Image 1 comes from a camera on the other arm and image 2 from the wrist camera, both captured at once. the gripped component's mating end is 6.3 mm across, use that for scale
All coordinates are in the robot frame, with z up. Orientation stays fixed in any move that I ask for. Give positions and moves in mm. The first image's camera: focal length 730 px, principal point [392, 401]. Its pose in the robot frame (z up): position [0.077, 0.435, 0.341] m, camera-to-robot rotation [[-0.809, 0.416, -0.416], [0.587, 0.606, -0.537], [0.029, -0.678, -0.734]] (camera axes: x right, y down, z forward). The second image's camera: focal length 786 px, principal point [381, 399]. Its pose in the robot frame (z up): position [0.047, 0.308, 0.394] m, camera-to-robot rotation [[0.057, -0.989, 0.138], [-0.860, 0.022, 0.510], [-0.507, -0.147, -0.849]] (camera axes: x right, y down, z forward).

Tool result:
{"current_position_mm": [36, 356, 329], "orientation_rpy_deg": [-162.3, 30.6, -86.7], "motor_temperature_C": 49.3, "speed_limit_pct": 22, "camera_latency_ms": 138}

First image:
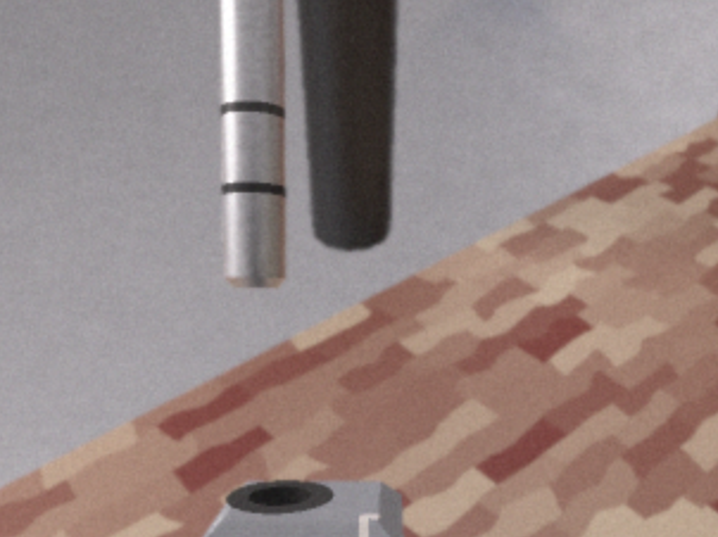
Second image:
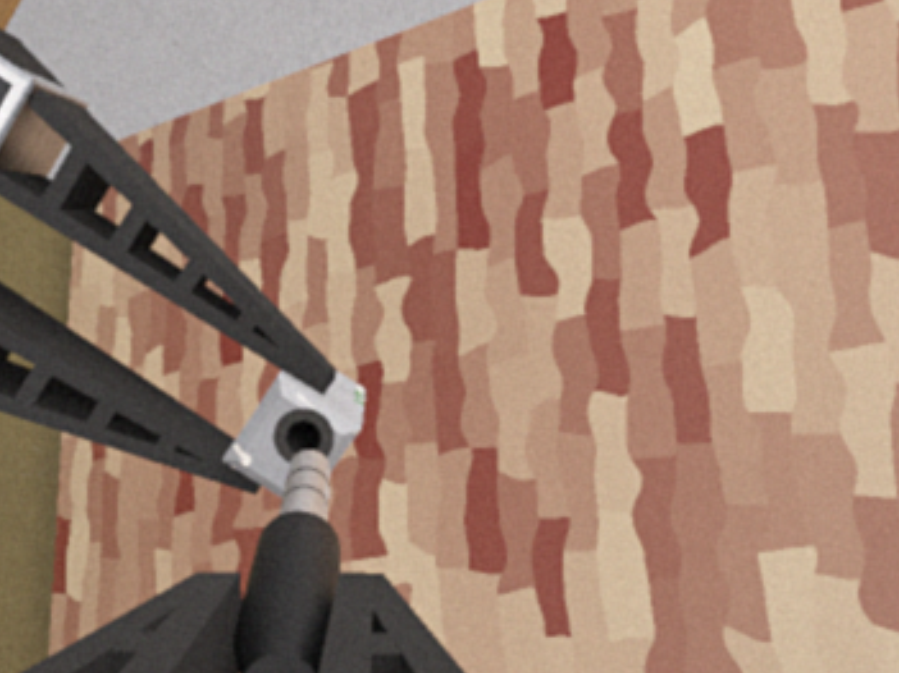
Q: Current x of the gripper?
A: 36 mm
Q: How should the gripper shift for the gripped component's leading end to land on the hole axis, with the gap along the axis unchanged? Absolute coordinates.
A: [35, 359, 330]
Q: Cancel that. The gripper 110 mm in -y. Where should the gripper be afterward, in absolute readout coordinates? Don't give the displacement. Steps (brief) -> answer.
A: Now at [36, 356, 329]
Move by [0, -110, 0]
x: 36 + 0 = 36
y: 356 - 110 = 246
z: 329 + 0 = 329
Answer: [36, 246, 329]
